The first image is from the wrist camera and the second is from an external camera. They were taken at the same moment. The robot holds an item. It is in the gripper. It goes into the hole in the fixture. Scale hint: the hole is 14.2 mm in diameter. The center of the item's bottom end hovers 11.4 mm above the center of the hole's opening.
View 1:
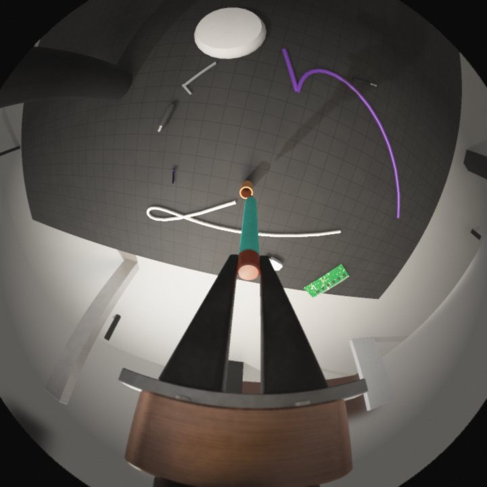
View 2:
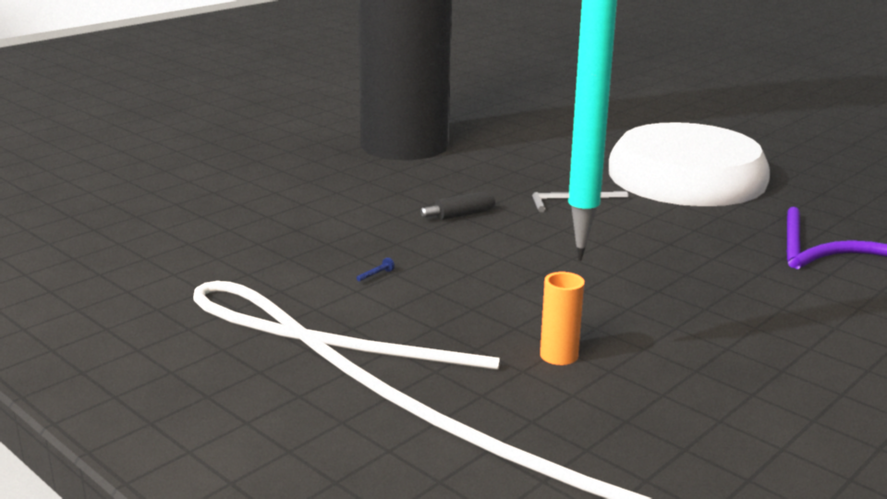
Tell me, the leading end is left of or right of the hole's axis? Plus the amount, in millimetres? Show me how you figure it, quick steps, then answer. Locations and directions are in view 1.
Leading end at [251, 195], hole at [246, 192]
Gap along the axis ≈ 11.4 mm
Pushed straight in, it lands at [251, 192]
Its miss has a component of 4.9 px right
Scale that way ≈ 0.77 px/mm
Offset = 4.9 / 0.77 = 6.4 mm
Answer: Right, 6.4 mm
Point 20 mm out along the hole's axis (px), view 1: [245, 197]
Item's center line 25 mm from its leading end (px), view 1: [250, 201]
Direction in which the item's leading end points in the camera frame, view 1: [0.04, -0.53, 0.85]
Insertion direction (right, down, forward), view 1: [0.04, -0.53, 0.85]
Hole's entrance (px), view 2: [564, 280]
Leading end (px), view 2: [580, 260]
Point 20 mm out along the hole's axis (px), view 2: [567, 238]
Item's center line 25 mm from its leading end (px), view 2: [584, 206]
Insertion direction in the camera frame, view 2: [-0.01, 0.91, 0.42]
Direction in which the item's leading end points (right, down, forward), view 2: [-0.01, 0.91, 0.42]
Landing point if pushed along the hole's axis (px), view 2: [578, 284]
